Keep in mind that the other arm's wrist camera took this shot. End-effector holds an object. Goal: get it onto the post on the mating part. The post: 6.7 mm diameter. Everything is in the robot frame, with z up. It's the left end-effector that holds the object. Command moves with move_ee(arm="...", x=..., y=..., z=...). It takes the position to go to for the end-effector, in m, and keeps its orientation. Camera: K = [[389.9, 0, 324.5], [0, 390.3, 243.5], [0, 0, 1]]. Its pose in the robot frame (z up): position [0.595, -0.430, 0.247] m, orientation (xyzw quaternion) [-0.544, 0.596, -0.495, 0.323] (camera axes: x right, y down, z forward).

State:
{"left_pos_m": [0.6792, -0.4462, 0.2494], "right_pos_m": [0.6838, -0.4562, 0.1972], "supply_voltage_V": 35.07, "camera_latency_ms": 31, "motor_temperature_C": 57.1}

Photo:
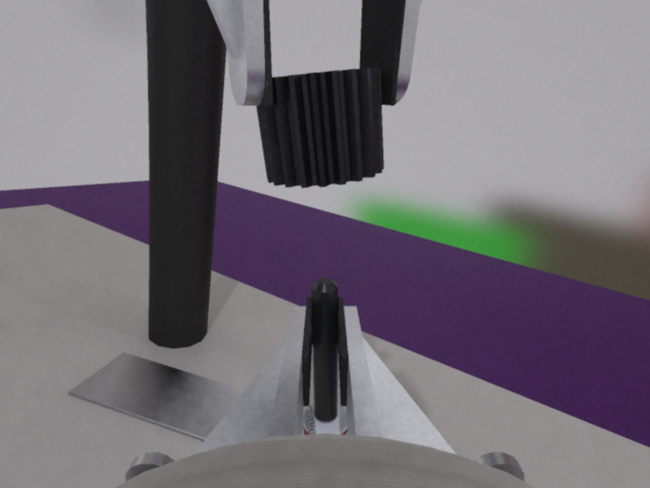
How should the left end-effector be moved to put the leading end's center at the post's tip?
move_ee(arm="left", x=0.6805, y=-0.4505, z=0.2227)
